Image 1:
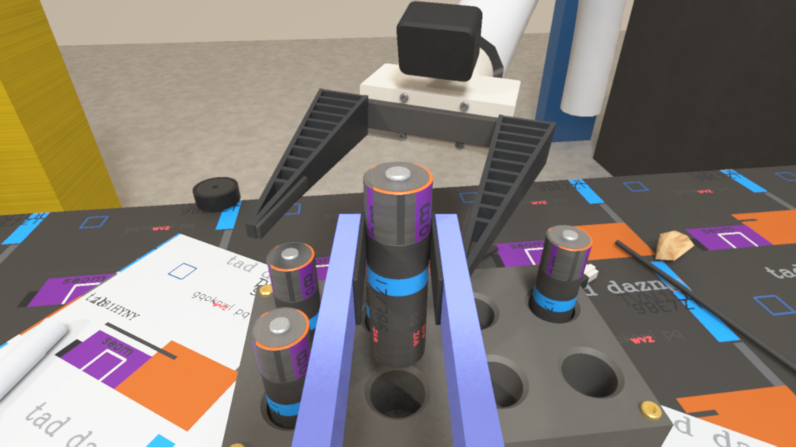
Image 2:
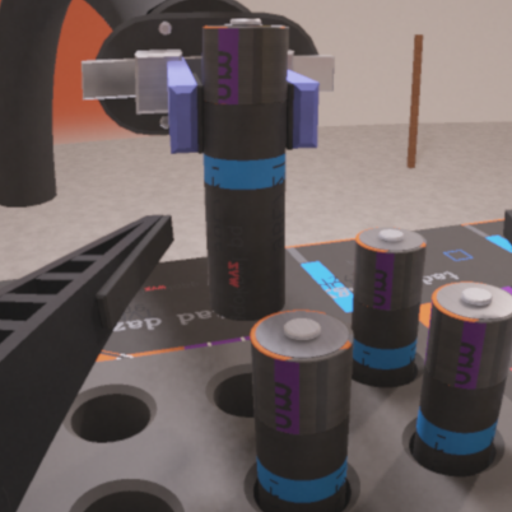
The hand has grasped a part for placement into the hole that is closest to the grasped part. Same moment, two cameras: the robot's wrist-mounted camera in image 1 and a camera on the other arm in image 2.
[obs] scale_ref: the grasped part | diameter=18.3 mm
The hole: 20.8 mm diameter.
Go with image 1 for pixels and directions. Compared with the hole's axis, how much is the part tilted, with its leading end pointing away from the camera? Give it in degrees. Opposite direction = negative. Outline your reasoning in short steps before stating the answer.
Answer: If it were straight, the part would be seen about 41° from end-on
It's seen about 42° from end-on
Its rear end leans 42 - 41 = 1° farther from the camera, so its leading end points closer to the camera
Answer: -1
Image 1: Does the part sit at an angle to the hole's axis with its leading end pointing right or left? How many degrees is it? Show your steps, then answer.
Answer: Leading end at (398, 347)
50 mm back along its center line: (398, 224)
If it were straight, that would be at (398, 225)
The difference has a component of 0.0 px left
At about 3.59 px/mm, that's 0.0 / 3.59 = 0.0 mm
Its rear end leans asin(0.0 / 50) = 0° that way
Answer: 0°
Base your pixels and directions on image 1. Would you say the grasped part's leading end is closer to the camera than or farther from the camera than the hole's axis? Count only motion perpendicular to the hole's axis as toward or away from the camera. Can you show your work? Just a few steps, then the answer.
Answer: Image 1: leading end at (398, 347), hole at (397, 389)
Image 2: leading end at (247, 303), hole at (252, 388)
Let g be the gap along the axis, d the offset away from image 1's camera, and s the offset to the right in image 1
s ≈ 0.2 mm
In image 1 it looks 13.5 mm out along the axis: 0.59 g + 0.81 d = 13.5
In image 2 it looks 20.5 mm out along the axis: 0.82 g - 0.57 d - 0.08 s = 20.5
Solving: g = 24.3 mm, d = -1.0 mm
Answer: Closer
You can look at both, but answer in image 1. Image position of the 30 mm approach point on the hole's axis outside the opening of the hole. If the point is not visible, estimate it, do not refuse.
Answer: (397, 333)
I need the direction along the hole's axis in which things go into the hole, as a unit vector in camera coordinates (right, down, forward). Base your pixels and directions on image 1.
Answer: [0.00, 0.83, 0.55]
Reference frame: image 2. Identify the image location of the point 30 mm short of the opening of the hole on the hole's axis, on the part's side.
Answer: (248, 284)
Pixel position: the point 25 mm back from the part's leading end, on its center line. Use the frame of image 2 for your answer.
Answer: (245, 205)
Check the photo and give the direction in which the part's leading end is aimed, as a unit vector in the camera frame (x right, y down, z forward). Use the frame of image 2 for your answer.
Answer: [-0.04, 0.94, 0.33]
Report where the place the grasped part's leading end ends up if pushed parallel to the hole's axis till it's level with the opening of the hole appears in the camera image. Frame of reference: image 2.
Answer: (251, 386)
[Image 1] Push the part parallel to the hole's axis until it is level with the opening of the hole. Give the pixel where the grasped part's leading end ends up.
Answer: (398, 392)
